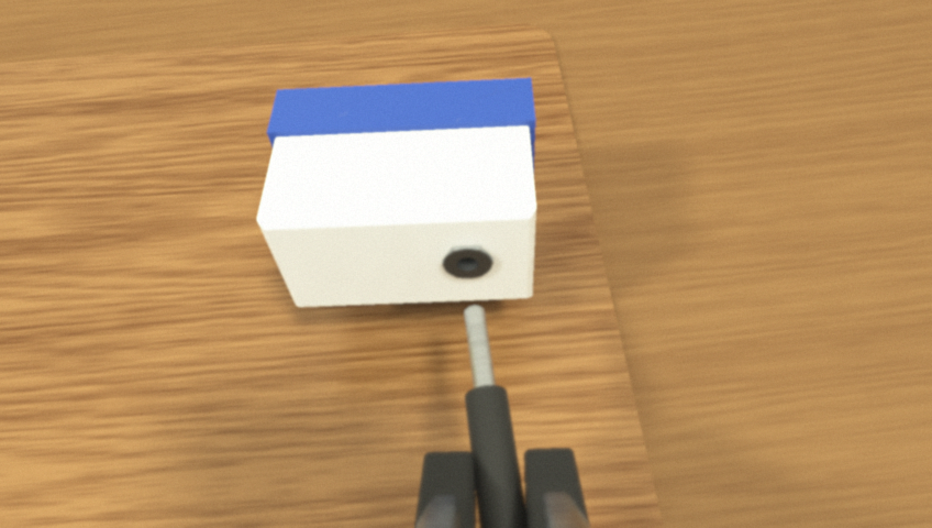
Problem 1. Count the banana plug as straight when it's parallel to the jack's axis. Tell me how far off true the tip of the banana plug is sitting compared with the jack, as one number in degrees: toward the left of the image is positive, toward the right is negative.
5.7°
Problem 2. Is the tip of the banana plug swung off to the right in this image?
No.
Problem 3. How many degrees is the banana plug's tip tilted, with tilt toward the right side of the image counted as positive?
-5.7°
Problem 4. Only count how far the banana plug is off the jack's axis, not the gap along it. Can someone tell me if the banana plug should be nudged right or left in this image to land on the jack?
It should be nudged left.
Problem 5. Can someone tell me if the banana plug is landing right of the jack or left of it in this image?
It's landing right of it.
